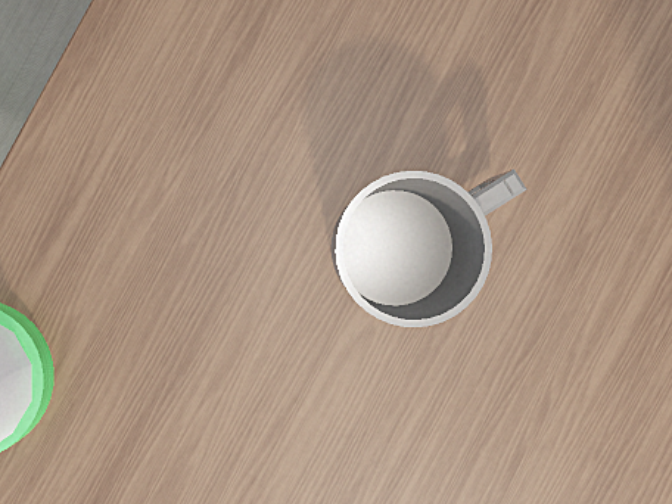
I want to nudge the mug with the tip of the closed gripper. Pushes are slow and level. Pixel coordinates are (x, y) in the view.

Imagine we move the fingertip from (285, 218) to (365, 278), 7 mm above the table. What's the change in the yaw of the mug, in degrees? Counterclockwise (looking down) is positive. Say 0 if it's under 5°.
23
